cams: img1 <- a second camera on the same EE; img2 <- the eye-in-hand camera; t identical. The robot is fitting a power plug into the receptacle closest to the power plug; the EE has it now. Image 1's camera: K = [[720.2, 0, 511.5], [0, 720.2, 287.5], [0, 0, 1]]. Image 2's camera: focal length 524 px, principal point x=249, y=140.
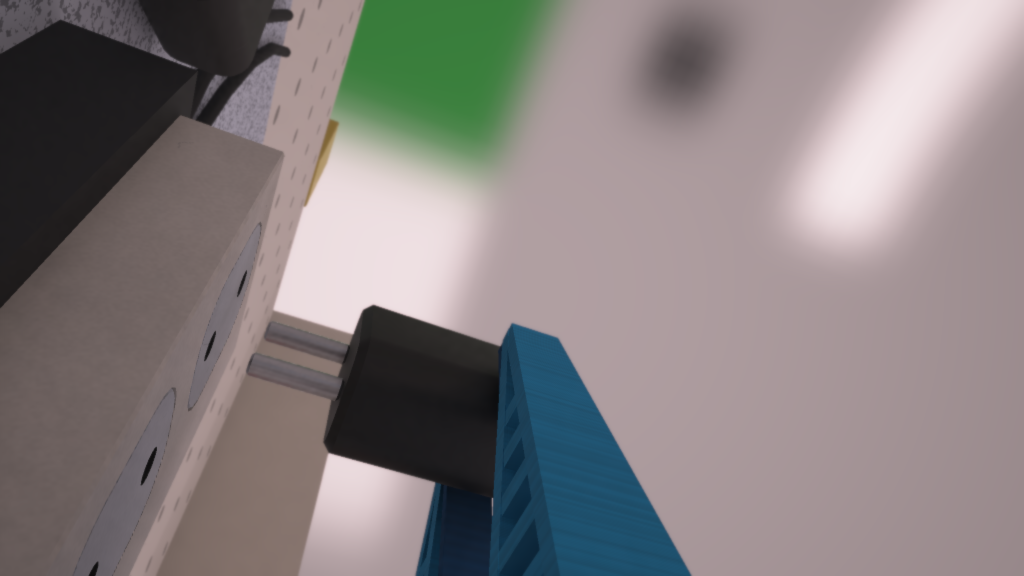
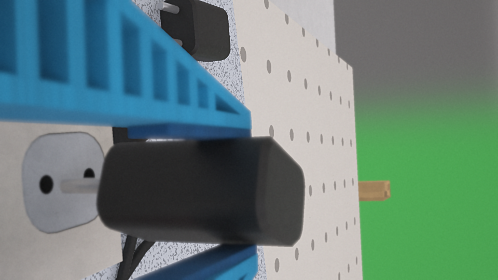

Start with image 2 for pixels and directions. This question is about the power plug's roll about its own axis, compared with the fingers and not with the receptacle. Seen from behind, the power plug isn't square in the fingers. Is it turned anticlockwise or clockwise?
clockwise
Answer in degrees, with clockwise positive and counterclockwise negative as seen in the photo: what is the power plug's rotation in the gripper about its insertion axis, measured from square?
+19°
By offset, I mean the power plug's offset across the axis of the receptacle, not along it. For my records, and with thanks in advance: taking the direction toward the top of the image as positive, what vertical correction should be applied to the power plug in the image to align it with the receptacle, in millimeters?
+4 mm
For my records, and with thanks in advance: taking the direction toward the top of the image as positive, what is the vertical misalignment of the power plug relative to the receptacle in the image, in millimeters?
-4 mm
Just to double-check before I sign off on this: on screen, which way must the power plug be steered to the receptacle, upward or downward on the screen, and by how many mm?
Upward, 4 mm
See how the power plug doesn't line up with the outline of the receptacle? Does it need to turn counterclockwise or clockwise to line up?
counterclockwise
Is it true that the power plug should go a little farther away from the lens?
Yes
